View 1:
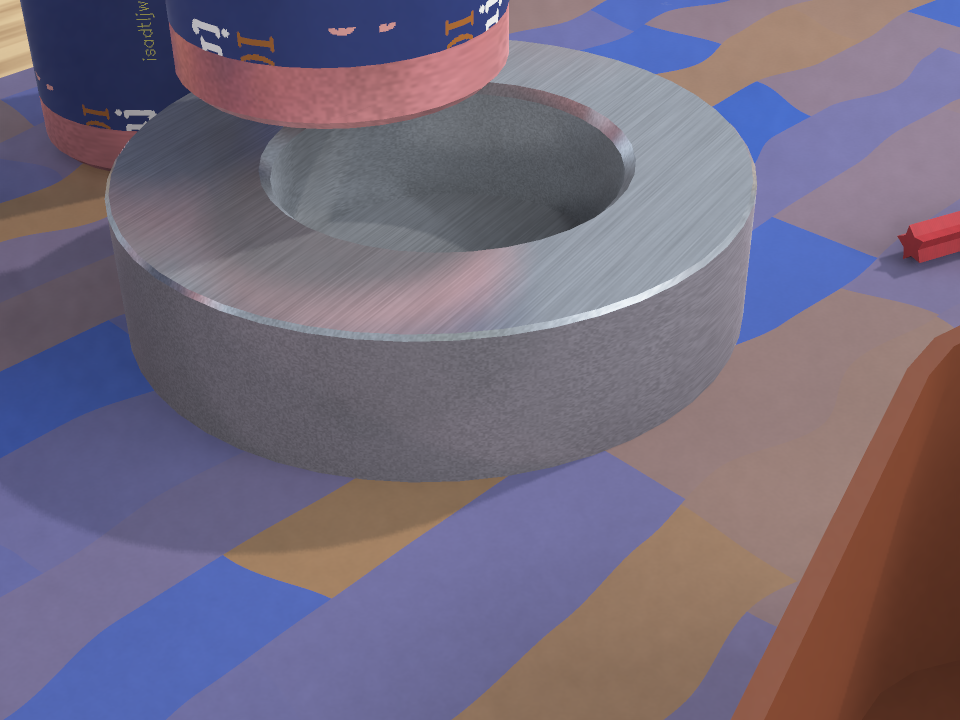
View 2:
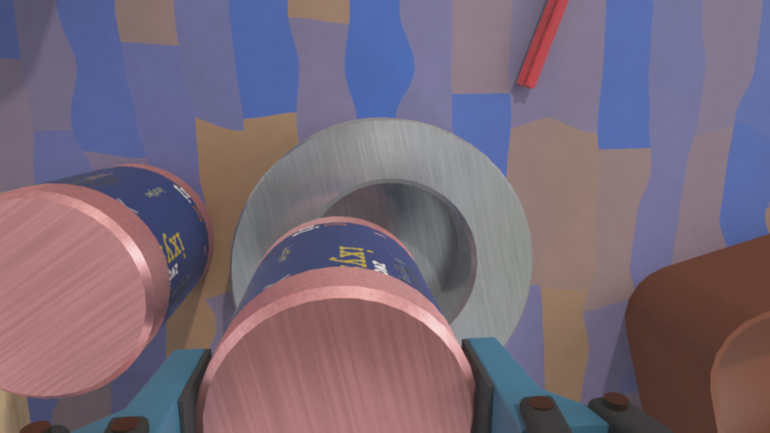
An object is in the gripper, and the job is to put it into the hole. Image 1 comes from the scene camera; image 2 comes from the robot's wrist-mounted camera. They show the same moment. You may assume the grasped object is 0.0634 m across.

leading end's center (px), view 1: (343, 61)
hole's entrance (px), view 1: (447, 157)
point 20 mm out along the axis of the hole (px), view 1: (444, 59)
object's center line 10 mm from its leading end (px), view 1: (340, 11)
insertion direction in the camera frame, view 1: [0.01, 0.82, 0.57]
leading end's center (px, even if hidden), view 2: (338, 298)
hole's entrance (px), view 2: (389, 267)
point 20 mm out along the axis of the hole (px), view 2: (395, 282)
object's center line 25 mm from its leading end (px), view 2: (338, 325)
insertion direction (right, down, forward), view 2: [-0.09, -0.19, 0.98]
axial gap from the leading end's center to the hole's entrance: 15.7 mm
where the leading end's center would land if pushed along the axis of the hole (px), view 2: (338, 285)
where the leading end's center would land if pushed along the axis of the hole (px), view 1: (348, 136)
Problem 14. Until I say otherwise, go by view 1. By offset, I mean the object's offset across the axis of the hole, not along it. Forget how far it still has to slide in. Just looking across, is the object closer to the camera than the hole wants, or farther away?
farther away
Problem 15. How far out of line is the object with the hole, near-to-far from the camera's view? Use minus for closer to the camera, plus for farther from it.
+11.1 mm
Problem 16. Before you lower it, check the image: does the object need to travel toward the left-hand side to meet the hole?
No
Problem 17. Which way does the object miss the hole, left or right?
left
